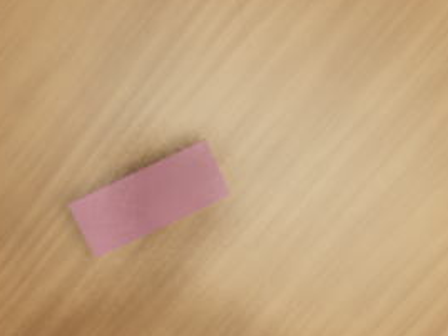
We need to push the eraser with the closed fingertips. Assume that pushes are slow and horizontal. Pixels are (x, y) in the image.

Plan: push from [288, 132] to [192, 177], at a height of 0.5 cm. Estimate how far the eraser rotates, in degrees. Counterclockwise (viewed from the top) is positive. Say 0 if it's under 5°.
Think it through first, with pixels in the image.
In the image, it goes mostly left.
The center of mass is at [149, 198].
The push's line passes through the center of mass.
Pushing left, through the center of mass, slides it with almost no turn.
Answer: 0
